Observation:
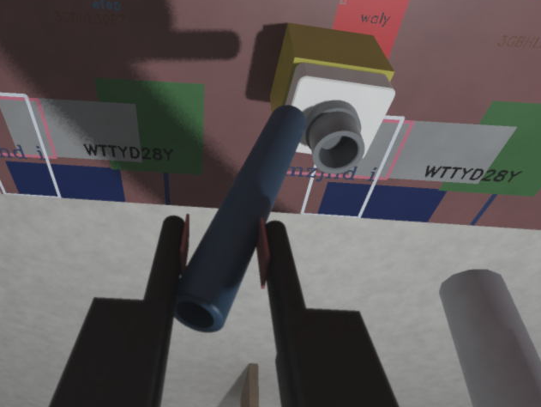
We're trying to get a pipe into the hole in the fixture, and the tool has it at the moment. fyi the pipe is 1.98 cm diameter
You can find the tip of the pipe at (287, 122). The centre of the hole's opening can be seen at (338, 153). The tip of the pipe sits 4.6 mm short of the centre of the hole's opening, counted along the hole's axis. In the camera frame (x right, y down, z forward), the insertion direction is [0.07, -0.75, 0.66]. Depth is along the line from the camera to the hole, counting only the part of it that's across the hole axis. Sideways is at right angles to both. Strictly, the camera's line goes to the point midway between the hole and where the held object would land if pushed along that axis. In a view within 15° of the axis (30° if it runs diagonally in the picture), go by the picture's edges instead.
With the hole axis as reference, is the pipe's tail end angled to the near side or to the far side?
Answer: near side
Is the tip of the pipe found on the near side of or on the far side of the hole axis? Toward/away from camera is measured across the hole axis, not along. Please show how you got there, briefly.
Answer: Tip at (287, 122), hole at (338, 153)
Gap along the axis ≈ 4.6 mm
Pushed straight in, it lands at (286, 118)
Its miss has a component of 47.9 px to the near side
Scale that way ≈ 1.53 px/mm
Offset = 47.9 / 1.53 = 31.3 mm
Answer: near side
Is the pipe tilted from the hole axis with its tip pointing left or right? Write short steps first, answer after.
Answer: Tip at (287, 122)
50 mm back along its center line: (262, 174)
If it were straight, that would be at (295, 181)
The difference has a component of 30.3 px left
At about 2.26 px/mm, that's 30.3 / 2.26 = 13.4 mm
Its tail end leans asin(13.4 / 50) = 16° that way, so its tip points right
Answer: right
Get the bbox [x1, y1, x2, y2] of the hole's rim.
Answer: [319, 136, 358, 168]
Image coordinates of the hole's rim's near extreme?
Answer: (335, 137)
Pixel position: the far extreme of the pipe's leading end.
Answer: (291, 139)
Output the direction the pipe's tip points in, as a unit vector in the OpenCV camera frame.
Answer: [0.36, -0.68, 0.63]
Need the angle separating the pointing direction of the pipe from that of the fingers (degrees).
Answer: 22°
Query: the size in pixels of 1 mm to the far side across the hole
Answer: 1.4
